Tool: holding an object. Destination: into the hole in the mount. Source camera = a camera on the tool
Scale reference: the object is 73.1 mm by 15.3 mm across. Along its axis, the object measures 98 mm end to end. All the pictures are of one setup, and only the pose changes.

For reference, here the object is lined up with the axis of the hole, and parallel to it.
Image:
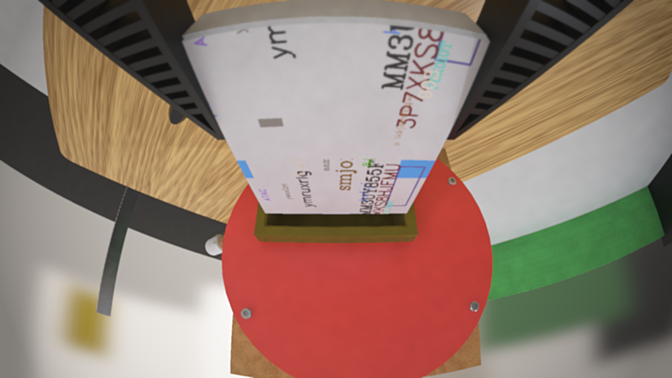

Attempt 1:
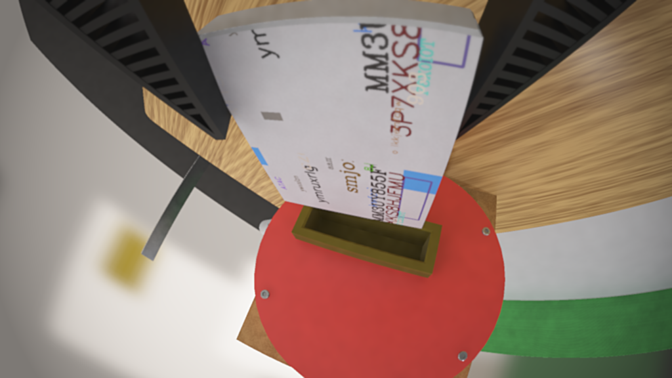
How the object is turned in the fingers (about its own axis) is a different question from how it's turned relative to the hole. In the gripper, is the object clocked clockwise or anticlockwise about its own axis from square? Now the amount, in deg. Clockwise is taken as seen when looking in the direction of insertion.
16.4 deg clockwise
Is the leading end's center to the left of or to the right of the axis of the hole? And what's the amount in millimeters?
6.7 mm left
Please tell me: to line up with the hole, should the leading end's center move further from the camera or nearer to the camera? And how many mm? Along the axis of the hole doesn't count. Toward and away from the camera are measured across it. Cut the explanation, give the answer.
3.8 mm nearer
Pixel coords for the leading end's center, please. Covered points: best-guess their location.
(353,202)
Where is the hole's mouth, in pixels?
(367,229)
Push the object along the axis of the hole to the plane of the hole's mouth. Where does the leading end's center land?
(355,224)
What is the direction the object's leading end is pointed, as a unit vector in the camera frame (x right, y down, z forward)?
[0.14, 0.51, 0.85]
